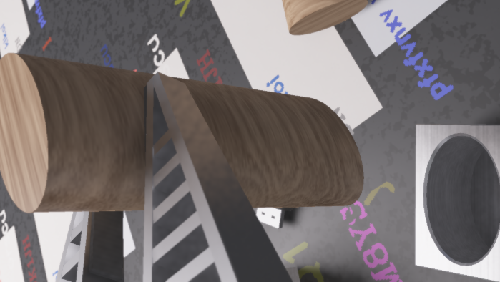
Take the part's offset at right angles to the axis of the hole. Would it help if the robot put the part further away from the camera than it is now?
No
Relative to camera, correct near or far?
Near
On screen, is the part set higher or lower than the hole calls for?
higher
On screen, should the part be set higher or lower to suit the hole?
lower
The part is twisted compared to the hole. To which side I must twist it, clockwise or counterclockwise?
Clockwise
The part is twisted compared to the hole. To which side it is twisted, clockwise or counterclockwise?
Counterclockwise
